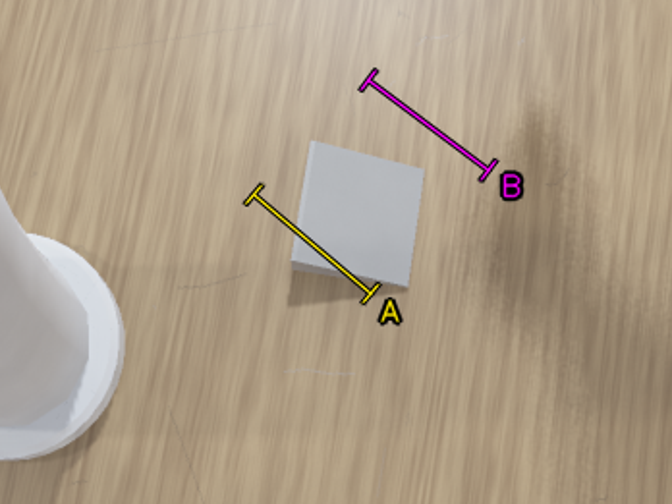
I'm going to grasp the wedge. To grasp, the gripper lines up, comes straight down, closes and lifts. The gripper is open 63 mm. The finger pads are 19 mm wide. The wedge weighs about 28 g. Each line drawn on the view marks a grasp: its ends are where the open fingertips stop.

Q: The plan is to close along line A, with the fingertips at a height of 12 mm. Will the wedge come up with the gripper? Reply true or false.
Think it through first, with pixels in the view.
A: Open fingertips: (253, 194) and (370, 293)
Way in: clear.
The fingers overlap it by 10 mm from their tips.
They meet a corner or a slope.
That's too steep for friction to hold.
Answer: false
